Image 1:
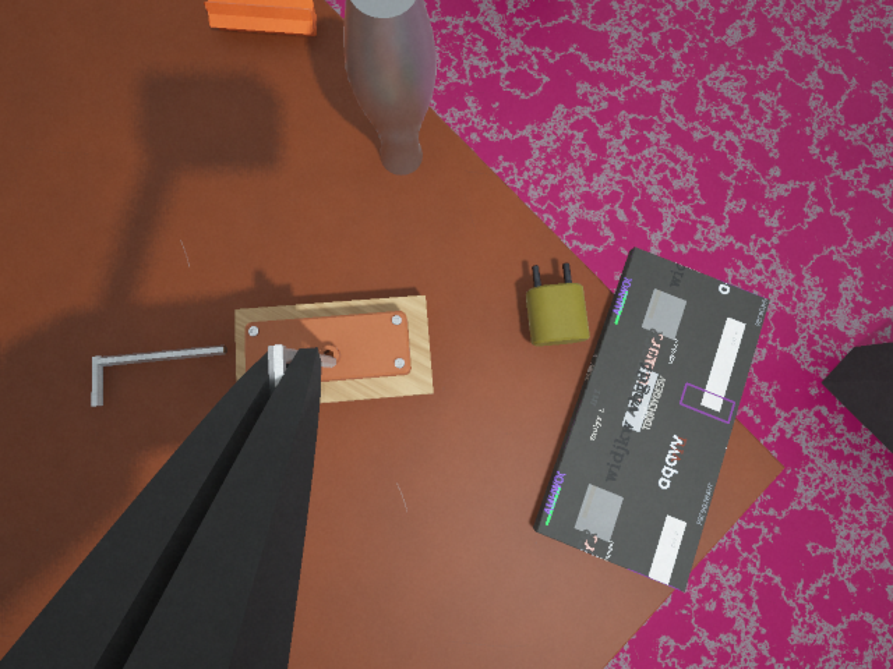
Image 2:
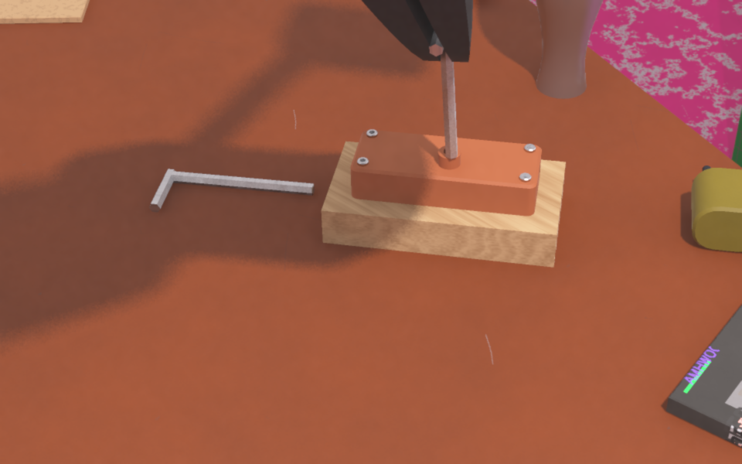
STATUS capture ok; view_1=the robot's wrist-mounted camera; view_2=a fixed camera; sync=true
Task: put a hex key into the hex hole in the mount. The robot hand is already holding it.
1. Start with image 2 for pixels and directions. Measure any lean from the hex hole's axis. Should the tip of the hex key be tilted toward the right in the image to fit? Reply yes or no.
no

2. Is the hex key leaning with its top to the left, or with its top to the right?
Top to the left

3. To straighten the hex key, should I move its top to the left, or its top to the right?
Top to the right

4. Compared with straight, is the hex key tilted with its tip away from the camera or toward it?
It's tilted with its tip away from the camera.

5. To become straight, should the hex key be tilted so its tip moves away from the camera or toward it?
It should be tilted so its tip moves toward the camera.

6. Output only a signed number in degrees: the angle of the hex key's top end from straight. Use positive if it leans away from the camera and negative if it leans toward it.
-2.2

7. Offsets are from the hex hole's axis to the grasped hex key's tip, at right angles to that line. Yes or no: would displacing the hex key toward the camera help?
No

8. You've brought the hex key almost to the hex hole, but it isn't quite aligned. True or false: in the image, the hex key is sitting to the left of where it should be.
False

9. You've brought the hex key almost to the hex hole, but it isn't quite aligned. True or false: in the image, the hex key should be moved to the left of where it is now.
True
